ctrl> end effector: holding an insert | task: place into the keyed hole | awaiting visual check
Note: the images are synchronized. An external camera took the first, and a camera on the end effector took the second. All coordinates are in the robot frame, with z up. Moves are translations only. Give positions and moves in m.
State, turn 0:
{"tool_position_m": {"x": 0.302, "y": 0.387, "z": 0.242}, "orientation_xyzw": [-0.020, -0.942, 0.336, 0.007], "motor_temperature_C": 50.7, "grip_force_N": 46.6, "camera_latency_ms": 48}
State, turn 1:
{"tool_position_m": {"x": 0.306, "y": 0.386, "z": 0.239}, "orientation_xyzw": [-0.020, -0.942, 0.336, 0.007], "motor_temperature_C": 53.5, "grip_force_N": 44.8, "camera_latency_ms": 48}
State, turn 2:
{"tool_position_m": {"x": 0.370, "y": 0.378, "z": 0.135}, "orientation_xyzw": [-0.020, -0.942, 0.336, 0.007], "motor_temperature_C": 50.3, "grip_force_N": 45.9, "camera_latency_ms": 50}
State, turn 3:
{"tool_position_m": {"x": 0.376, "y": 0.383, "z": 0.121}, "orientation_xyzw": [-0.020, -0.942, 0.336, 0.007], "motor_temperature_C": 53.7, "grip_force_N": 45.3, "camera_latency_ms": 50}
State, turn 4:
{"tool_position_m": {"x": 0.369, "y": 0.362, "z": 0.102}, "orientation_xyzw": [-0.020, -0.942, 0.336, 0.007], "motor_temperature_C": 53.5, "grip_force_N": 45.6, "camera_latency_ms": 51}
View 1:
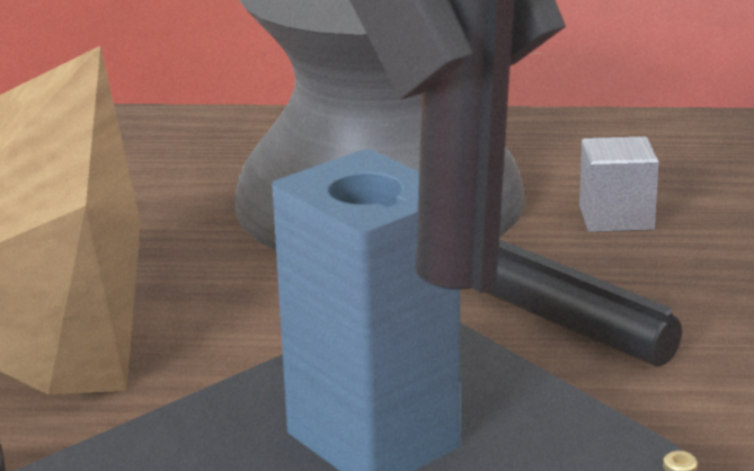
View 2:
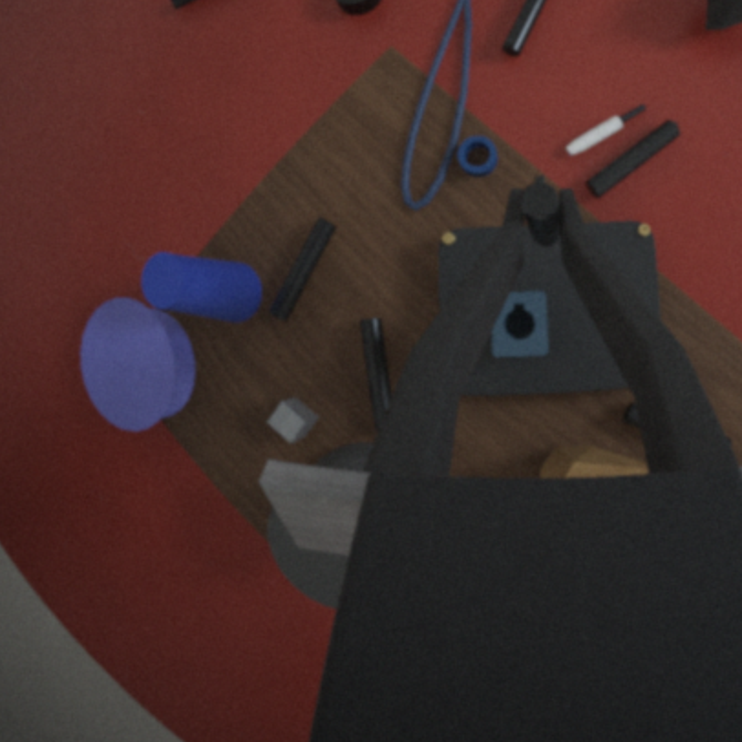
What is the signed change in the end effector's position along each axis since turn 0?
{"x": 0.067, "y": -0.025, "z": -0.140}
